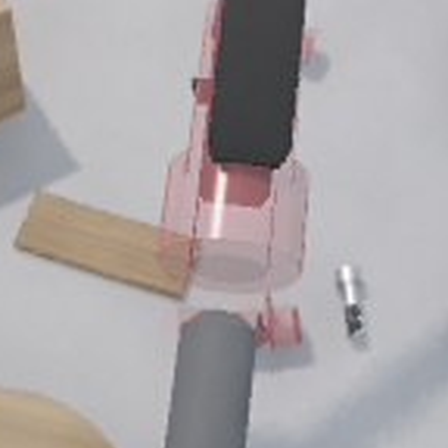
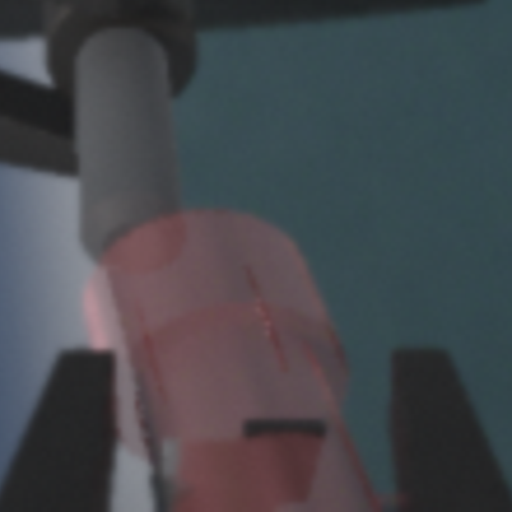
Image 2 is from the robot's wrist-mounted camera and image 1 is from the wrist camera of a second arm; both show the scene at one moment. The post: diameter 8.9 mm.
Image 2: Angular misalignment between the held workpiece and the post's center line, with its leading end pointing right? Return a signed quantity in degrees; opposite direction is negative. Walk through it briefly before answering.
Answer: Leading end at [196, 296]
20 mm back along its center line: [249, 453]
If it were straight, that would be at [216, 455]
The difference has a component of 33.0 px right
At about 14.43 px/mm, that's 33.0 / 14.43 = 2.3 mm
Its back end leans asin(2.3 / 20) = 7° that way, so its leading end points left
Final answer: -7

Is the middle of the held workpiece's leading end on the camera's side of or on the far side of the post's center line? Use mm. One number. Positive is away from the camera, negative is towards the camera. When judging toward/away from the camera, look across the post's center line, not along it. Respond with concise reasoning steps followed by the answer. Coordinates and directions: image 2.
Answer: Image 2: leading end at [196, 296], post at [133, 246]
Image 1: leading end at [228, 269], post at [220, 314]
Let g be the gap along the axis, d the offset away from image 2's camera, and s the offset to the right in image 2
s ≈ 4.6 mm
In image 2 it looks 4.4 mm out along the axis: 0.58 g + 0.82 d - 0.02 s = 4.4
In image 1 it looks 5.7 mm out along the axis: 0.98 g - 0.02 d - 0.21 s = 5.7
Solving: g = 6.8 mm, d = 0.7 mm
Final answer: 0.7
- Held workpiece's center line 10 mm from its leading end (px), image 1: [236, 196]
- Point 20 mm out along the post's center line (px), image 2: [144, 394]
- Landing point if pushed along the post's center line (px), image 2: [190, 249]
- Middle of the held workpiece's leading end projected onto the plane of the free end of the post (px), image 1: [222, 323]
